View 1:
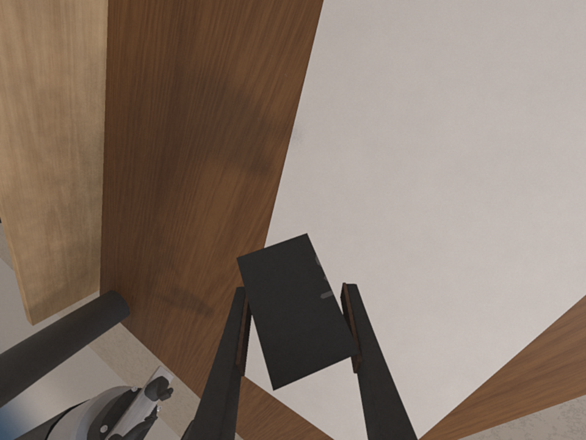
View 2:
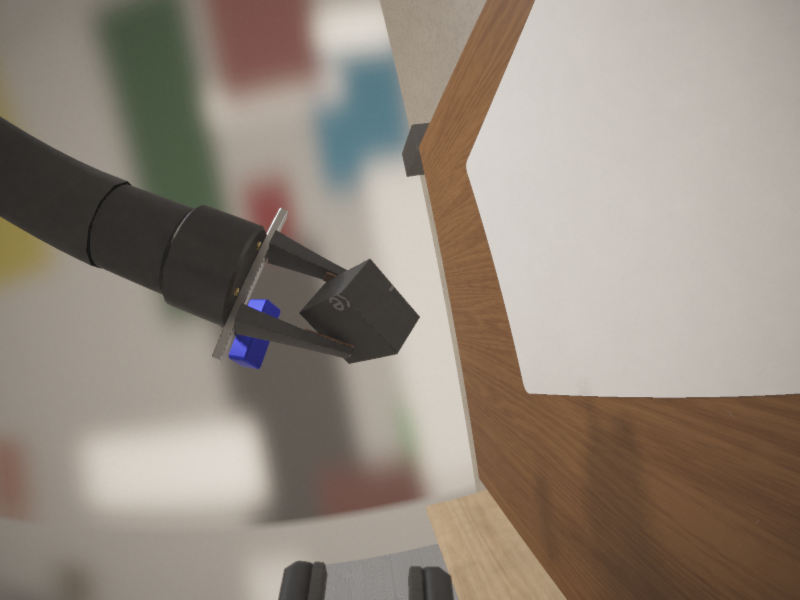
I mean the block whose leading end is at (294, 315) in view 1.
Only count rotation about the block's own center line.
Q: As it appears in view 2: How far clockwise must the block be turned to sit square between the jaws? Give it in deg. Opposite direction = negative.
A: -19

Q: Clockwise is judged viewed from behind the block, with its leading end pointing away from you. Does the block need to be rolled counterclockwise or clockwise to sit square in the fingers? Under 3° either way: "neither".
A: Clockwise

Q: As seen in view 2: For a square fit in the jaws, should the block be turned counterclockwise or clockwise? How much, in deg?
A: Counterclockwise, 19°

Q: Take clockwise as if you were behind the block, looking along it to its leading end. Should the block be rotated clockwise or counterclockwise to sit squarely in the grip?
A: Clockwise
